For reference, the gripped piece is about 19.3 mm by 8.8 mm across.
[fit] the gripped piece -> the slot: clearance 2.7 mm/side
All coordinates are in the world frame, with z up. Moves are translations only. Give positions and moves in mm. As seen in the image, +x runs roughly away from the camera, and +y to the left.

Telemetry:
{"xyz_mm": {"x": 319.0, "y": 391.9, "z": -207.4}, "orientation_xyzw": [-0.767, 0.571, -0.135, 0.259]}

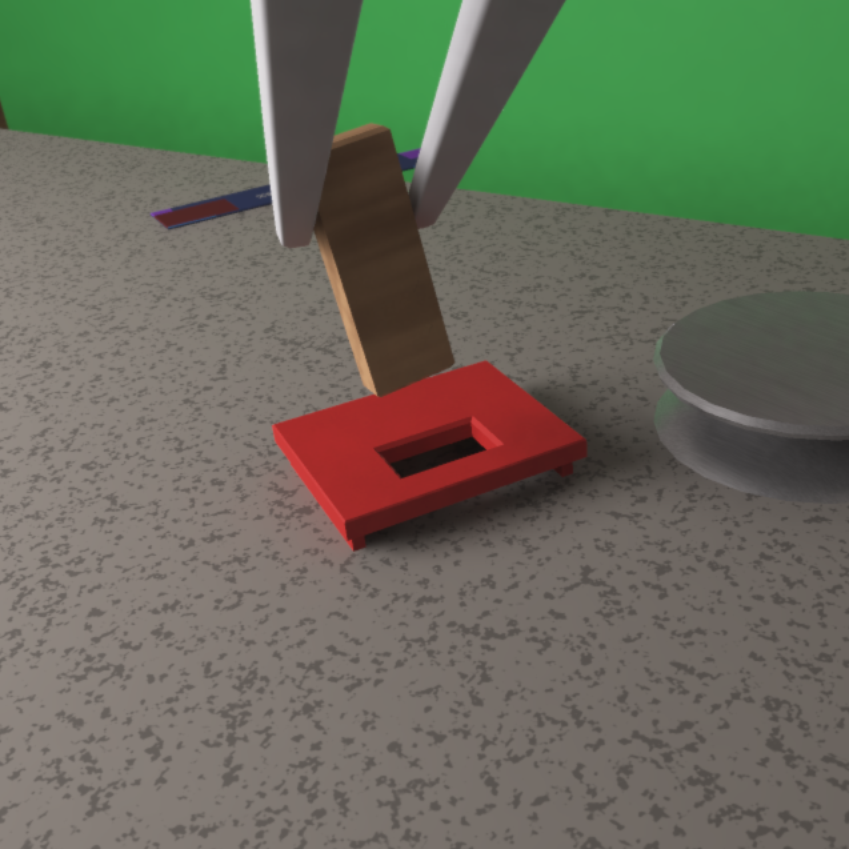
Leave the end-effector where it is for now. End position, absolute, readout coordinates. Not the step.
{"x": 319.0, "y": 391.9, "z": -207.4}

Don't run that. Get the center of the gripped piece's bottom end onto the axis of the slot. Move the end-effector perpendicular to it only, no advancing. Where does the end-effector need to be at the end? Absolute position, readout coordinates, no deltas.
{"x": 323.1, "y": 387.1, "z": -207.4}
